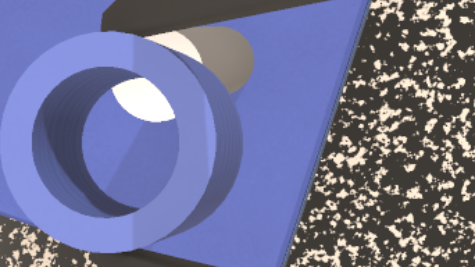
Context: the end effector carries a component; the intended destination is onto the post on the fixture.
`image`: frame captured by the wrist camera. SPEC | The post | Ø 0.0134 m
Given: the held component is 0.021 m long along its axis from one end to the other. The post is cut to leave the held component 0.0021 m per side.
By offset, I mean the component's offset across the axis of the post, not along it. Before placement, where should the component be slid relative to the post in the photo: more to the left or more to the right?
It should be slid more to the left.
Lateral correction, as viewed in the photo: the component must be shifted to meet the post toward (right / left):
Left
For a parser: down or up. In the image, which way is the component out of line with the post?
down
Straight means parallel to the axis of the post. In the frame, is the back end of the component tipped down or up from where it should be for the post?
up
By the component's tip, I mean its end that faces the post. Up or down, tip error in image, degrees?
Down 6°
